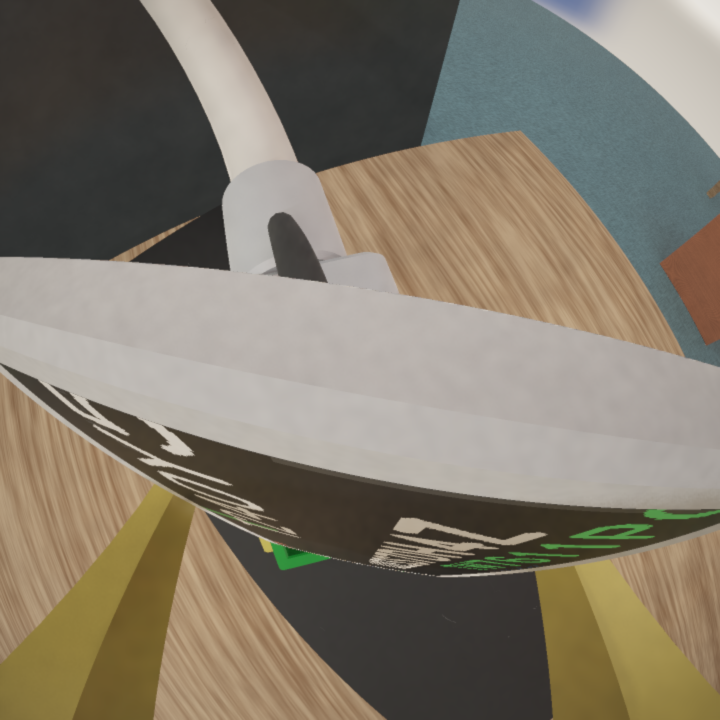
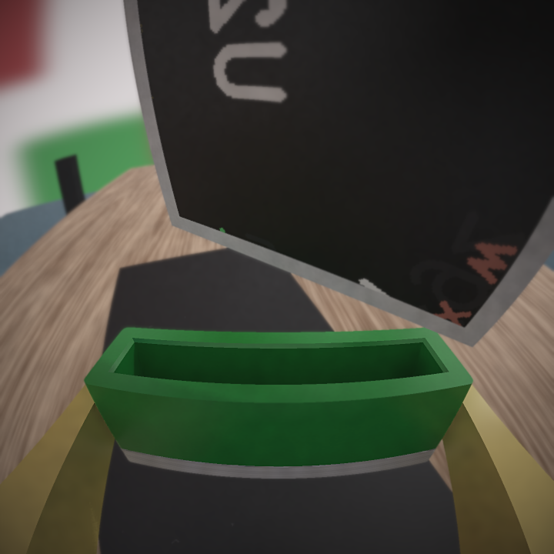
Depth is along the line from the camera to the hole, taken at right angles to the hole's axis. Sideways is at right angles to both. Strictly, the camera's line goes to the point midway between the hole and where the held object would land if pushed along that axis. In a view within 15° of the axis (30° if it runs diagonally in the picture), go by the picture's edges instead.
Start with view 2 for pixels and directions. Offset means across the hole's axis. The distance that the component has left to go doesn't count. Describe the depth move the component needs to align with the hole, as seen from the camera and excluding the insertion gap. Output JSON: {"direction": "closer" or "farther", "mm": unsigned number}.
{"direction": "closer", "mm": 5}
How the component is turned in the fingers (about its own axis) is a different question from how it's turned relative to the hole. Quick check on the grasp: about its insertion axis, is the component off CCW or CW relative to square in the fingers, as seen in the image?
CW
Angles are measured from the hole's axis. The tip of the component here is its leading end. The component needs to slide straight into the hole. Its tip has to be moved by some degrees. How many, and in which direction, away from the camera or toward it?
26 degrees, toward the camera.
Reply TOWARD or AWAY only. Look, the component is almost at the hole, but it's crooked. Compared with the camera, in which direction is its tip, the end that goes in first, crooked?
AWAY
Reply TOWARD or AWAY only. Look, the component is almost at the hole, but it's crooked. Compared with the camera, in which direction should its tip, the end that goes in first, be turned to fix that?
TOWARD
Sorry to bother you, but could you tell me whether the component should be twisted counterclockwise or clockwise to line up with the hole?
Counterclockwise
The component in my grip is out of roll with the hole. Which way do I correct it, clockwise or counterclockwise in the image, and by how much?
Counterclockwise, by 29°.
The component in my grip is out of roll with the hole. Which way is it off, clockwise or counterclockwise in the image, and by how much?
Clockwise, by 29°.
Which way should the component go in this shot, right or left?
It should go left.
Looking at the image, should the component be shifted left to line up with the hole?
Yes
